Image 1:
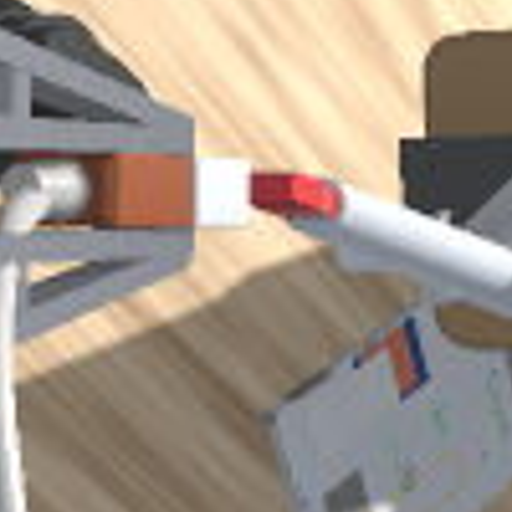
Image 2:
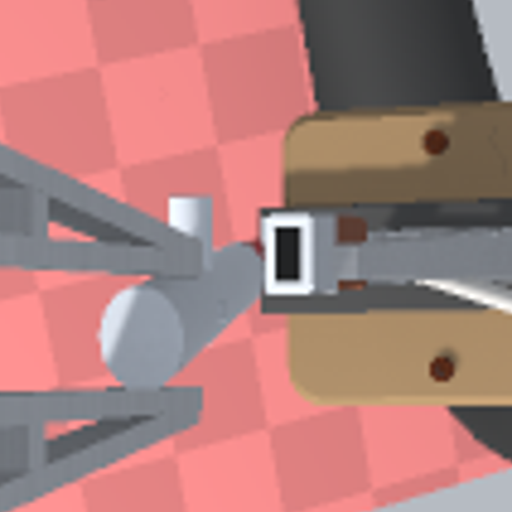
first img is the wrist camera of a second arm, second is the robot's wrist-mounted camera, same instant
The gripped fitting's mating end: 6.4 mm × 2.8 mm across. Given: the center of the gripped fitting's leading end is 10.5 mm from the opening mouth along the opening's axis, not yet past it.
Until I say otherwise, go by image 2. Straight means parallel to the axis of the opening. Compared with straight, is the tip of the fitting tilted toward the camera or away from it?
The tip is tilted 11° away from the camera.

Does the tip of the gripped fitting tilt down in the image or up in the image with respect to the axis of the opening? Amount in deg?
up, 6 degrees

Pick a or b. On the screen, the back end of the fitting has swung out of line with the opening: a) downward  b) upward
a

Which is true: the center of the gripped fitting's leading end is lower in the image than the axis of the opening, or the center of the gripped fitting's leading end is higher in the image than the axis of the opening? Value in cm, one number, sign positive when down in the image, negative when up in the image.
0.1

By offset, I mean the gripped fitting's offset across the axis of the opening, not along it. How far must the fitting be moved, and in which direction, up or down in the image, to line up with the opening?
1 mm up

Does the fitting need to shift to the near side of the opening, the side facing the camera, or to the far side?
near

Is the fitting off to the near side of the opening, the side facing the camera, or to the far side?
far
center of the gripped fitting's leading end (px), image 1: (265, 185)
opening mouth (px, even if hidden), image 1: (201, 193)
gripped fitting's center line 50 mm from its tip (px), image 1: (485, 274)
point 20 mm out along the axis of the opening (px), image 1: (295, 196)
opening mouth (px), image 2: (288, 254)
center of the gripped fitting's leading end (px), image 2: (251, 266)
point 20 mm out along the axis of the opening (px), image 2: (229, 256)
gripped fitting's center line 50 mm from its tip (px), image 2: (164, 324)
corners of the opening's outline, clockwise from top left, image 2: (274, 226), (300, 225), (302, 282), (275, 283)
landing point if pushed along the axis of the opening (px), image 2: (281, 265)
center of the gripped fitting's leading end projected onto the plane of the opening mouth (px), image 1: (214, 183)

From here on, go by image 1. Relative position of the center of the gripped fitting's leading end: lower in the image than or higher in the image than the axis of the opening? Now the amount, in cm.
higher, 0.1 cm

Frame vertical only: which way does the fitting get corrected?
Toward the bottom

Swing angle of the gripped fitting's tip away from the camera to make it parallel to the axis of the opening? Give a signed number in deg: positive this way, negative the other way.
-6

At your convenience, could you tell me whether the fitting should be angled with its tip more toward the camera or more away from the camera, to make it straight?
Toward
